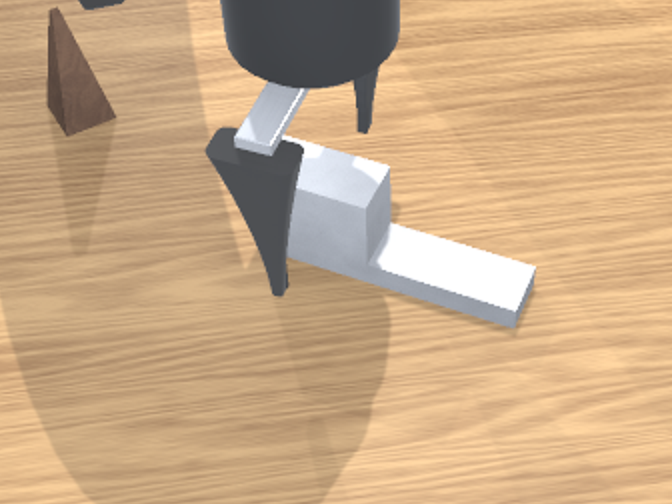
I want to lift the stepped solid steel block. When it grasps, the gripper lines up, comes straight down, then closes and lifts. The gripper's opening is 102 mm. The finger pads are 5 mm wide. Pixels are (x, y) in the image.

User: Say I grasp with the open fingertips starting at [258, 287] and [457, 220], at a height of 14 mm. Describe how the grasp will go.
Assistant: It slips out of the fingers as they lift.
